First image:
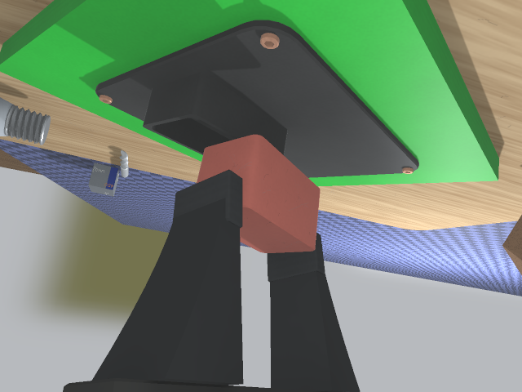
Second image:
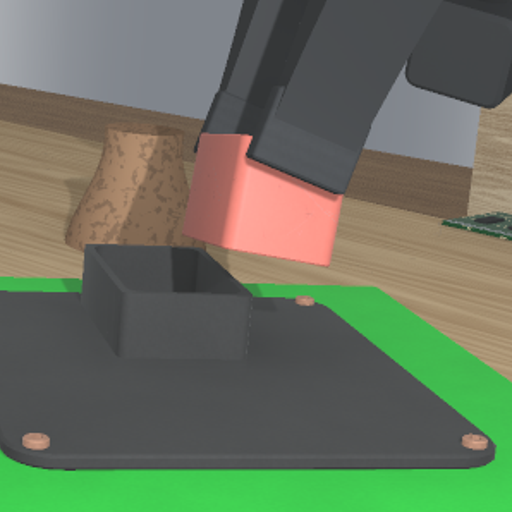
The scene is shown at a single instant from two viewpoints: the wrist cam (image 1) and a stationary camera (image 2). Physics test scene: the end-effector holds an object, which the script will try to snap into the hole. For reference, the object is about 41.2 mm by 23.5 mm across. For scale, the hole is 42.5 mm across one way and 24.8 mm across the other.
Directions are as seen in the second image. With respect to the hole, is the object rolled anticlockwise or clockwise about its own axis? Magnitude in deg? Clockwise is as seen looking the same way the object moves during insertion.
Clockwise, 2 degrees
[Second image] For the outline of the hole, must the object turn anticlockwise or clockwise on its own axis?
Anticlockwise
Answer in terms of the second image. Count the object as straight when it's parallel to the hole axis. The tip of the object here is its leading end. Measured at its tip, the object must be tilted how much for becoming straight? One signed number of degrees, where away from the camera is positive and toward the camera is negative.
+10°
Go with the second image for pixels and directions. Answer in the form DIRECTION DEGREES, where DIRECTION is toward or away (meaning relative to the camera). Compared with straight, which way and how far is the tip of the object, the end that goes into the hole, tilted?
toward 10
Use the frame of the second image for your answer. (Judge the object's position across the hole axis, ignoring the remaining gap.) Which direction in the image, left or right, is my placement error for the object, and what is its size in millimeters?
Right, 18.5 mm
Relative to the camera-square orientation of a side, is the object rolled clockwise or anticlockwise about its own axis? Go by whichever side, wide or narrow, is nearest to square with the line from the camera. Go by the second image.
Anticlockwise
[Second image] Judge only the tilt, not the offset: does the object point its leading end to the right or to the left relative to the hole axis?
Left
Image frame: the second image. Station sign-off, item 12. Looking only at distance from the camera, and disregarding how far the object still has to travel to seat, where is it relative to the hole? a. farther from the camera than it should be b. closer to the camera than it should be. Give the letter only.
b
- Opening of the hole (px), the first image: (216, 146)
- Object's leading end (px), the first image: (265, 170)
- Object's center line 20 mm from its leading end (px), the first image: (257, 224)
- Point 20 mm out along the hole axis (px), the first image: (205, 200)
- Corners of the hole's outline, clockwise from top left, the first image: (147, 127), (194, 116), (278, 163), (232, 167)
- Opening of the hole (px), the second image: (164, 268)
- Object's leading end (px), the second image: (252, 250)
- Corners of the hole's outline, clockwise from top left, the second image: (91, 245), (195, 248), (245, 294), (128, 291)
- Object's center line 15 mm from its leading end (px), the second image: (265, 181)
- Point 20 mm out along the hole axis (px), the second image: (172, 178)
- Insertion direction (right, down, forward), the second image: [-0.08, 0.97, 0.22]
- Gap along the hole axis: 6.8 mm
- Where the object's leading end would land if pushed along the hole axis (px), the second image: (249, 281)
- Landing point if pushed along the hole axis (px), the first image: (268, 152)
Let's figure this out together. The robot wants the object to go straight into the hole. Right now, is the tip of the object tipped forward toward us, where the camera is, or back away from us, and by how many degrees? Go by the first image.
Back away from us, 11 degrees.
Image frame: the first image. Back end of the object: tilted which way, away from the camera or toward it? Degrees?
Toward the camera, 11°
